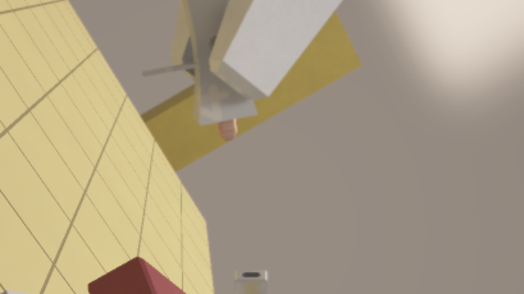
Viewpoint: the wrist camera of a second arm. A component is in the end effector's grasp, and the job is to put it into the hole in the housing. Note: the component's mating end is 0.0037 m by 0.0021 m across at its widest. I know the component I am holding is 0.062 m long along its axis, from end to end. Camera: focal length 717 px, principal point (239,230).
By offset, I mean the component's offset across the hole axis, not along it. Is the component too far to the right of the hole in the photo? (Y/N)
N

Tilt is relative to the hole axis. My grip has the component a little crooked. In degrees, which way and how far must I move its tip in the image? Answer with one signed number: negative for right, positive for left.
7°
